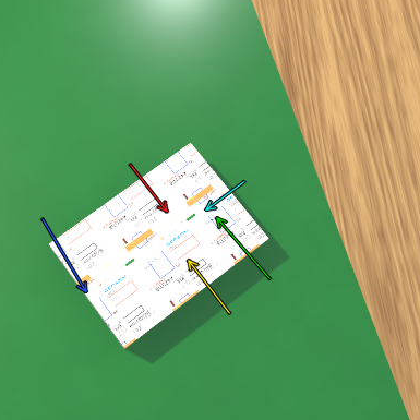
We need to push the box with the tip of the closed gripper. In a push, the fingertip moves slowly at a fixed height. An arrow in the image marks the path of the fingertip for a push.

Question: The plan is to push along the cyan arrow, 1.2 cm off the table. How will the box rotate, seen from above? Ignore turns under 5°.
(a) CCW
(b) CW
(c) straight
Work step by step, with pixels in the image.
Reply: The push goes from [244, 181] to [206, 209].
In the image, it goes mostly left.
The center of mass is at [157, 244].
The push's line passes through the center of mass.
Pushing left, through the center of mass, slides it with almost no turn.
Answer: c
